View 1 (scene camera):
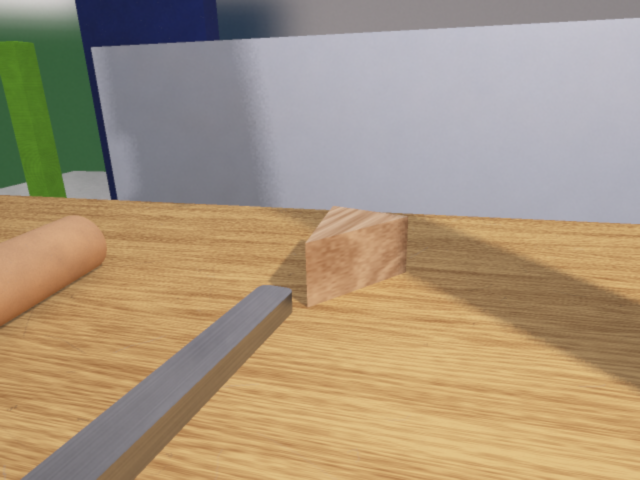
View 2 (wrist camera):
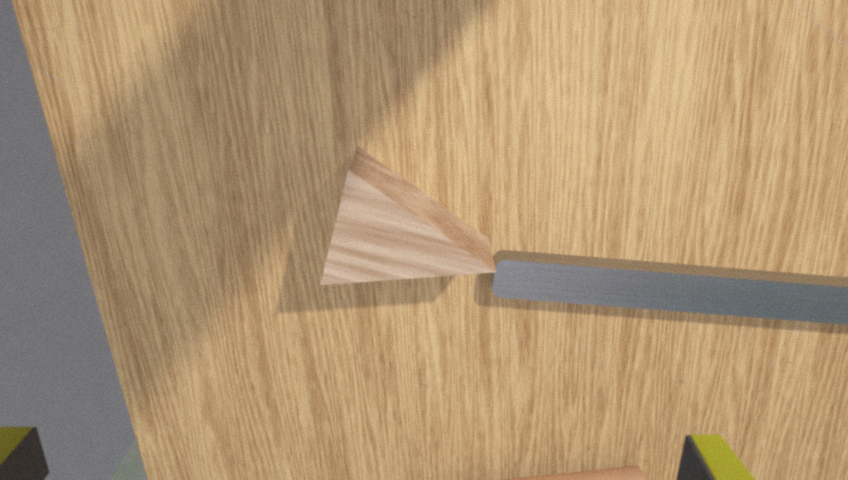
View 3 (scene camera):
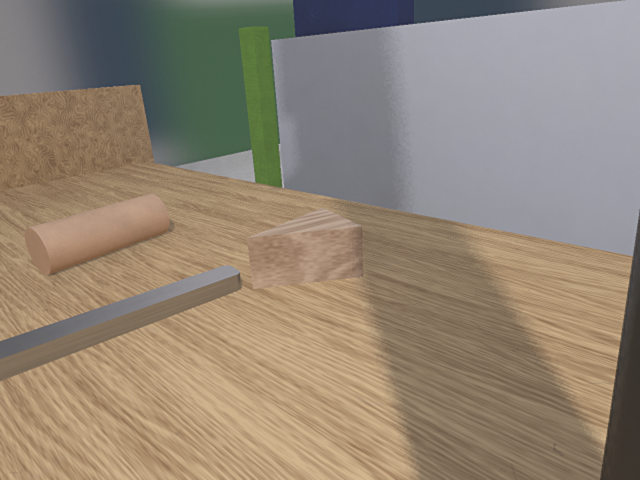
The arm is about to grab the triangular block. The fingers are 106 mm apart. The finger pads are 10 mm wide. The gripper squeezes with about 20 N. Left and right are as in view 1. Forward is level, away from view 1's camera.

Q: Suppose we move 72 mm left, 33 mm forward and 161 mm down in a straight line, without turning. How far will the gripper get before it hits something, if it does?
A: All the way
